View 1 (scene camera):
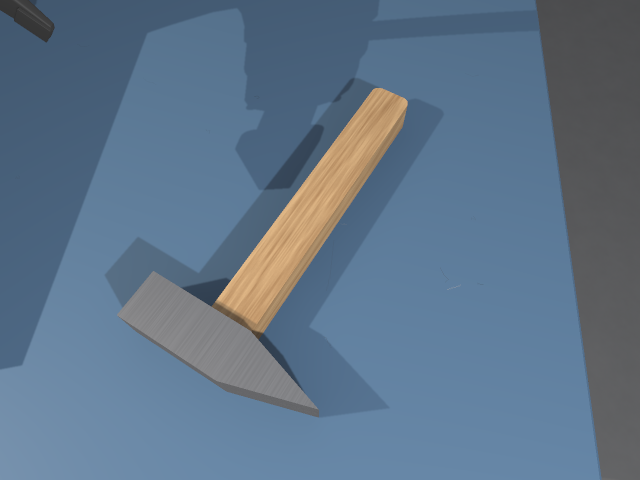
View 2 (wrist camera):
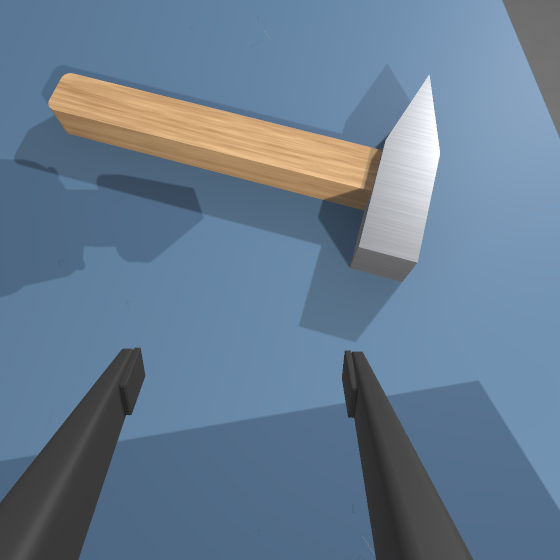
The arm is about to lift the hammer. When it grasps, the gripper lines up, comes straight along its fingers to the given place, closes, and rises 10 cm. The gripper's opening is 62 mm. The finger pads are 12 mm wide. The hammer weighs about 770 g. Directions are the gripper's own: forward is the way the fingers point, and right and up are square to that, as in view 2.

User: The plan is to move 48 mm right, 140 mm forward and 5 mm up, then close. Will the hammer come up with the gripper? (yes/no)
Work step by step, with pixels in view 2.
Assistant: Open fingertips: (290, 189) and (401, 191)
Their height above the table: 21 mm
Way in: a finger hits the hammer at (411, 214).
Answer: no
